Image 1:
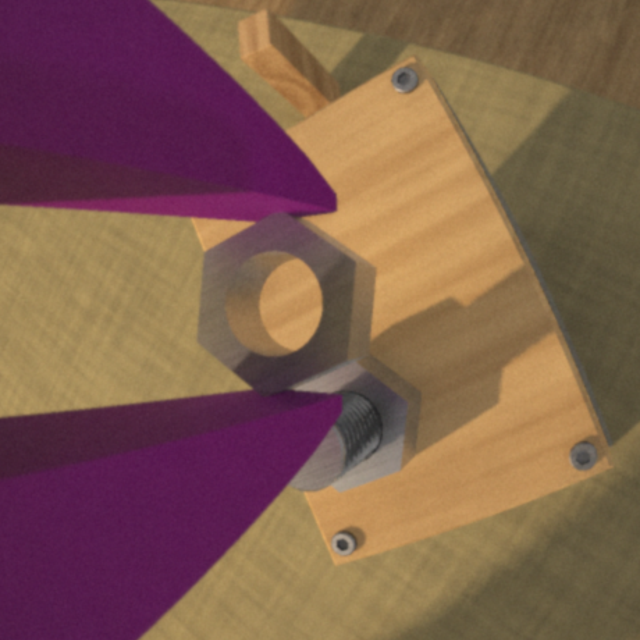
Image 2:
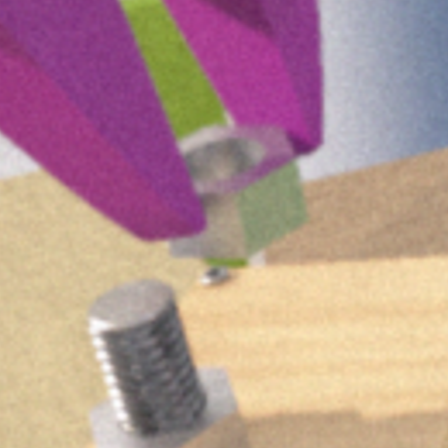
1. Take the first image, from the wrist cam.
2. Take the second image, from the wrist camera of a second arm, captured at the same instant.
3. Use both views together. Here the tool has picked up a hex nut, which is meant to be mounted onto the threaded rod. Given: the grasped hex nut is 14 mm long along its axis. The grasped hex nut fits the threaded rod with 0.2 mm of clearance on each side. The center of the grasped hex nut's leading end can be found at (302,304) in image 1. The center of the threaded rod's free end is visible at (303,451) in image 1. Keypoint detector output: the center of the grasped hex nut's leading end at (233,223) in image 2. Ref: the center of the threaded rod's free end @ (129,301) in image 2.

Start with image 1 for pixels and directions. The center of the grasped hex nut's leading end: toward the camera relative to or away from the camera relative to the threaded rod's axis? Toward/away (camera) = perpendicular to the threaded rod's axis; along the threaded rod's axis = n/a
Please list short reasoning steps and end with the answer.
Image 1: leading end at (302,304), threaded rod at (303,451)
Image 2: leading end at (233,223), threaded rod at (129,301)
Let g be the gap along the axis, d the offset away from image 1's camera, and s the offset downward in image 1
s ≈ -25.1 mm
In image 1 it looks -12.2 mm out along the axis: 0.45 g + 0.87 d + 0.21 s = -12.2
In image 2 it looks 7.8 mm out along the axis: 0.88 g + 0.29 d - 0.37 s = 7.8
Solving: g = 1.1 mm, d = -8.5 mm
Final answer: Toward
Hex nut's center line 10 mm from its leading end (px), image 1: (280,304)
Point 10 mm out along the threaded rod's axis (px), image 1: (279,464)
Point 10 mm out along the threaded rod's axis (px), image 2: (114,252)
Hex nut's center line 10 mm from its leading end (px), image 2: (224,176)
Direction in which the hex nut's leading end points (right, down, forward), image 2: [0.11, 0.91, 0.41]
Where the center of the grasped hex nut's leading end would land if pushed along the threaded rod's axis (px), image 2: (235,228)
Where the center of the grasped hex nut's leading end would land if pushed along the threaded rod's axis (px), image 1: (304,304)
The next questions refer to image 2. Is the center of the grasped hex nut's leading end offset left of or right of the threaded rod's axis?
Right
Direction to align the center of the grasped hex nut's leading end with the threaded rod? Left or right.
Left
